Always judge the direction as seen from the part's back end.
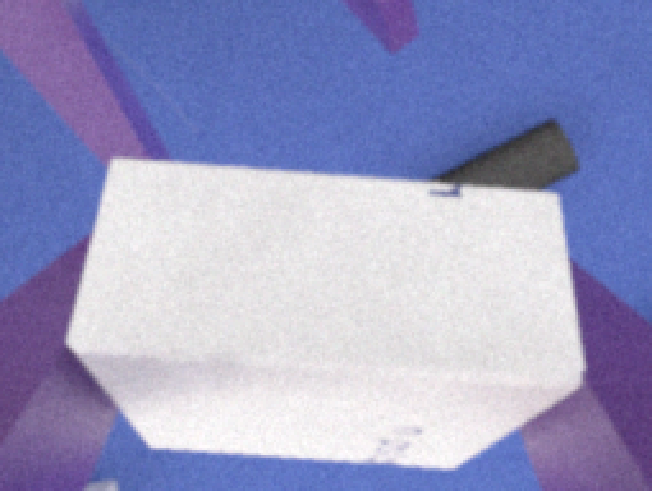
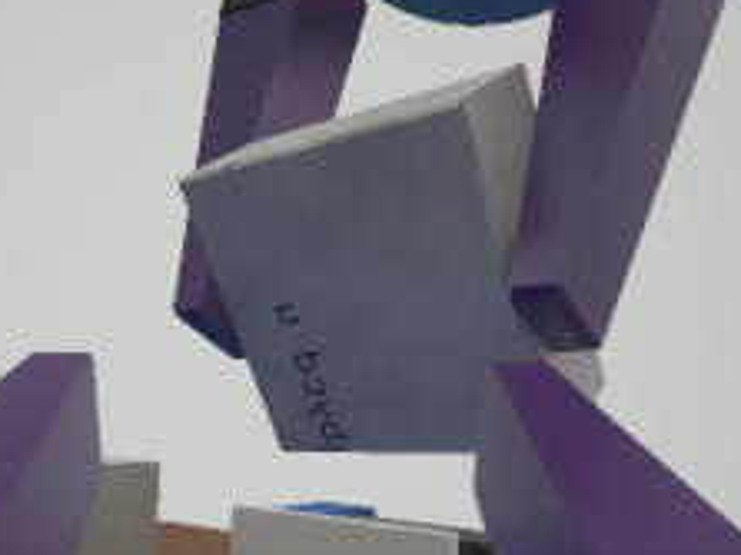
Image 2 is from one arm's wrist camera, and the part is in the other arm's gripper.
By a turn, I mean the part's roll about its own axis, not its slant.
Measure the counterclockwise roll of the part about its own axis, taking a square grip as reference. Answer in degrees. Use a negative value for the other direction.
-4
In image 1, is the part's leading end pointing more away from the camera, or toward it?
away
